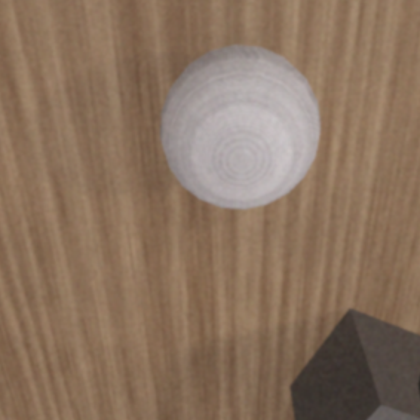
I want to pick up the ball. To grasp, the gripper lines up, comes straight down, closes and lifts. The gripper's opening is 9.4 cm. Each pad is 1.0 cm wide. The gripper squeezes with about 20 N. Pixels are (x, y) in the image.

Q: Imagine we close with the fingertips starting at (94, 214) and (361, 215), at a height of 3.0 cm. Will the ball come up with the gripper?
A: No
